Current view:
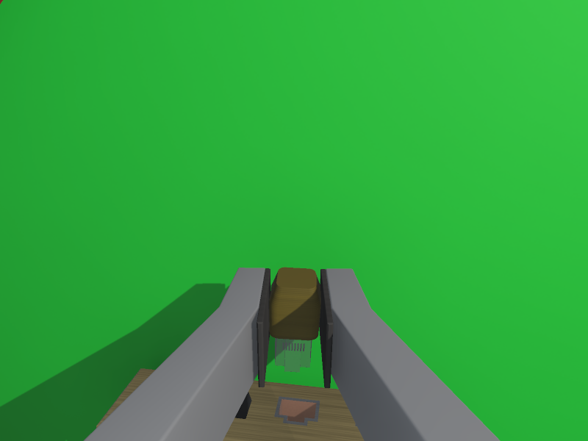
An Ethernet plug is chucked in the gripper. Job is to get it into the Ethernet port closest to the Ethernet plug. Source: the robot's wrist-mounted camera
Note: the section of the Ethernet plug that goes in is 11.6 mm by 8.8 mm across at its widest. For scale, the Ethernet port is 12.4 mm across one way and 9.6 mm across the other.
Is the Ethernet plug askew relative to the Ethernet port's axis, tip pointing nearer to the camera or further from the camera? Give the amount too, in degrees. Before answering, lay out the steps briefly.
If it were straight, the Ethernet plug would be seen about 54° from end-on
It's seen about 43° from end-on
Its tail end leans 54 - 43 = 11° nearer to the camera, so its tip points further from the camera
So: Further, 11°
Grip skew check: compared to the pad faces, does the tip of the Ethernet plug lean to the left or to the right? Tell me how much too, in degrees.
Left, 2°
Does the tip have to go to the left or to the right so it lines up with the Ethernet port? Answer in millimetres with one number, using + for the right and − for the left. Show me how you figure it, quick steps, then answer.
Tip at (292, 359), Ethernet port at (297, 408)
Gap along the axis ≈ 18.7 mm
Pushed straight in, it lands at (292, 404)
Its miss has a component of 5.6 px to the left
Scale that way ≈ 2.88 px/mm
Offset = 5.6 / 2.88 = 1.9 mm
So: +1.9
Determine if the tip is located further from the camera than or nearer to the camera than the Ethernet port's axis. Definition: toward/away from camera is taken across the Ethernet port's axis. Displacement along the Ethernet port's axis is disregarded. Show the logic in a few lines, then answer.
Tip at (292, 359), Ethernet port at (297, 408)
Gap along the axis ≈ 18.7 mm
Pushed straight in, it lands at (292, 404)
Its miss has a component of 3.8 px further from the camera
Scale that way ≈ 2.13 px/mm
Offset = 3.8 / 2.13 = 1.8 mm
So: Further
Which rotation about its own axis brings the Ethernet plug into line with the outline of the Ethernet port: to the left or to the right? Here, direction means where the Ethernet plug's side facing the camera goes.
Left
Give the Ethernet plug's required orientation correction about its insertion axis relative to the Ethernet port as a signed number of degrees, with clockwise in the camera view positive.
5°
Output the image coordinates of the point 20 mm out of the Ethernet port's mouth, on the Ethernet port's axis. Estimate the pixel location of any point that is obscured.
(298, 359)
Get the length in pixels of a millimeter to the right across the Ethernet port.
2.9
